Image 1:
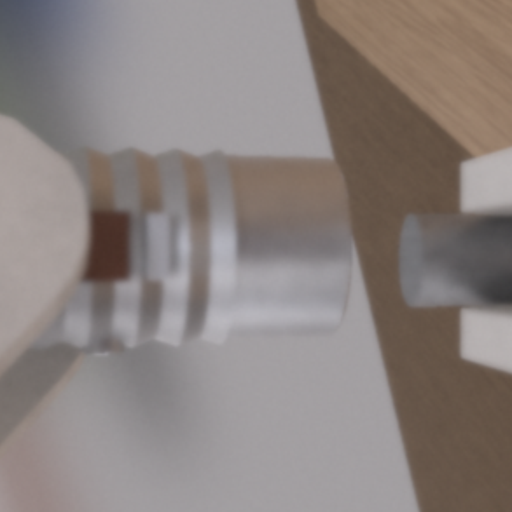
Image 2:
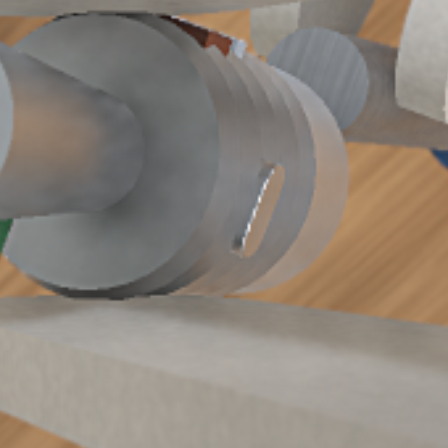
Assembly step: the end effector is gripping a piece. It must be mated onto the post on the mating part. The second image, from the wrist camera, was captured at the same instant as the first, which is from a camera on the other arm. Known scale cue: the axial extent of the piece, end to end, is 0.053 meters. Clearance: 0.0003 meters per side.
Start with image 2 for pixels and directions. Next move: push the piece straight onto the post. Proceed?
Not yet. Swing the piece's rear end 3 deg down in the image, pivoting on its leading end. Shift the piece 8.1 mm up in the image and 3.6 mm toward the camera. Then guide it straight on.
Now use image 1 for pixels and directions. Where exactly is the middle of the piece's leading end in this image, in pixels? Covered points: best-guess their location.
(329, 246)
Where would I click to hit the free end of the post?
(410, 260)
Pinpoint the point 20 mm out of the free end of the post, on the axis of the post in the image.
(199, 260)
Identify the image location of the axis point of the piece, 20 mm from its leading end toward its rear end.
(126, 247)
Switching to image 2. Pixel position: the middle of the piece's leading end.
(236, 177)
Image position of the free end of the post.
(313, 83)
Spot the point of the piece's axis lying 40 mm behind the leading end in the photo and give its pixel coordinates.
(22, 139)
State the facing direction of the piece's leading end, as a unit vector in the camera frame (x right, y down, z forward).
[0.43, 0.08, 0.90]
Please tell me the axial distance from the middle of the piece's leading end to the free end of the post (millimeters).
6.3 mm
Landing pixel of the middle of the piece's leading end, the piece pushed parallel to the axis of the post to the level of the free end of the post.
(262, 177)
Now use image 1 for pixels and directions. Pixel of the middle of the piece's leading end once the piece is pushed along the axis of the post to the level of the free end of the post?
(389, 246)
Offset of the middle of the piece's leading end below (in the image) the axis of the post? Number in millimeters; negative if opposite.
-1.3
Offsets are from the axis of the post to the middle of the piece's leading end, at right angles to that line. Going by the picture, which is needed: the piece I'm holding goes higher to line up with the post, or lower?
lower
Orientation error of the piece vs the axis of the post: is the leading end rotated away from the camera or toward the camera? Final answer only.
Away
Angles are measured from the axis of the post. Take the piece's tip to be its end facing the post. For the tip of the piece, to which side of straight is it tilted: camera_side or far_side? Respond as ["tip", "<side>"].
["tip", "far_side"]
